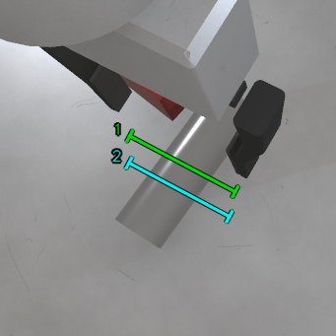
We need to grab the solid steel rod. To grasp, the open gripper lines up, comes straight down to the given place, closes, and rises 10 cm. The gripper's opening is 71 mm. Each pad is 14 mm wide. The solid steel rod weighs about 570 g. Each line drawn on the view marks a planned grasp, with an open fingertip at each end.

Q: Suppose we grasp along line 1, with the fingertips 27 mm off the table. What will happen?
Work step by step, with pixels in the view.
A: Open fingertips: (129, 135) and (235, 191)
Way in: clear.
The fingers overlap it by 4 mm from their tips.
They meet a corner or a slope.
That's too steep for friction to hold.
Answer: It slips out of the fingers as they lift.
